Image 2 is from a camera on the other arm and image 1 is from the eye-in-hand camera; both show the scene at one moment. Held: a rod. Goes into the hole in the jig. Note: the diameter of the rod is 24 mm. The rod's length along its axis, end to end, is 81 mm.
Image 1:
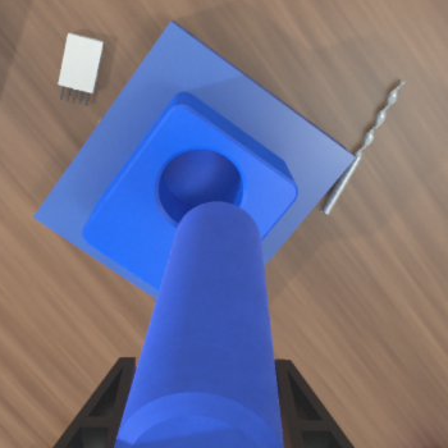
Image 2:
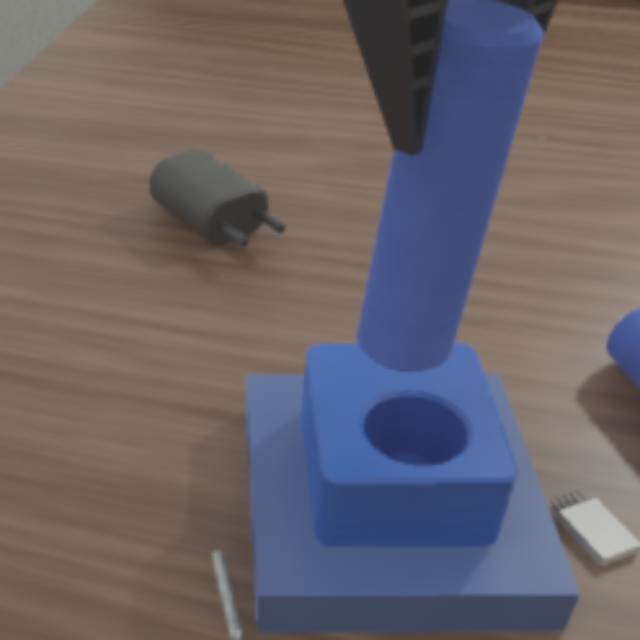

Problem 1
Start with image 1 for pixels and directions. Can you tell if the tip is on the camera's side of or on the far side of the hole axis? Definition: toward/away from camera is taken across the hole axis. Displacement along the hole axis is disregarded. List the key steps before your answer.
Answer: Image 1: tip at (218, 239), hole at (200, 191)
Image 2: tip at (402, 347), hole at (415, 426)
Let g be the gap along the axis, d the offset away from image 1's camera, and s the offset to the right in image 1
s ≈ 5.0 mm
In image 1 it looks 13.4 mm out along the axis: 0.34 g + 0.94 d - 0.04 s = 13.4
In image 2 it looks 19.0 mm out along the axis: 0.75 g + 0.39 d - 0.53 s = 19.0
Solving: g = 26.3 mm, d = 5.0 mm
Final answer: far side

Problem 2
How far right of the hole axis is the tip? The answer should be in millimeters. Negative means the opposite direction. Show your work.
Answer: Tip at (218, 239), hole at (200, 191)
Gap along the axis ≈ 26.3 mm
Pushed straight in, it lands at (216, 205)
Its miss has a component of 15.4 px right
Scale that way ≈ 3.05 px/mm
Offset = 15.4 / 3.05 = 5.0 mm
Final answer: +5.0

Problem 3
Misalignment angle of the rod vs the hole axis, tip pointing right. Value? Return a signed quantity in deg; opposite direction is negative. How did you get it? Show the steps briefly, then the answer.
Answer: Tip at (218, 239)
50 mm back along its center line: (209, 344)
If it were straight, that would be at (224, 351)
The difference has a component of 15.1 px left
At about 5.25 px/mm, that's 15.1 / 5.25 = 2.9 mm
Its back end leans asin(2.9 / 50) = 3° that way, so its tip points right
Final answer: +3

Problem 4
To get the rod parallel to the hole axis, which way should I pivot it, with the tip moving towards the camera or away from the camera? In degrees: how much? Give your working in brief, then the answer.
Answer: If it were straight, the rod would be seen about 25° from end-on
It's seen about 23° from end-on
Its back end leans 25 - 23 = 2° towards the camera, so its tip points away from the camera
Final answer: 2° towards
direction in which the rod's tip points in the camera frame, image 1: [0.09, -0.19, 0.98]
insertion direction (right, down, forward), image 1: [0.03, -0.22, 0.97]
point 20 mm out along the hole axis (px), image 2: (426, 369)
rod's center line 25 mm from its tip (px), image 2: (423, 262)
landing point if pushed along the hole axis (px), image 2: (389, 424)

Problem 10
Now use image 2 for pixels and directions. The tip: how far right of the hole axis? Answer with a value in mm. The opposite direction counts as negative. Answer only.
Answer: -7.0

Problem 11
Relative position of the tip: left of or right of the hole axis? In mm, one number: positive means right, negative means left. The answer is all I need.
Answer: -7.0
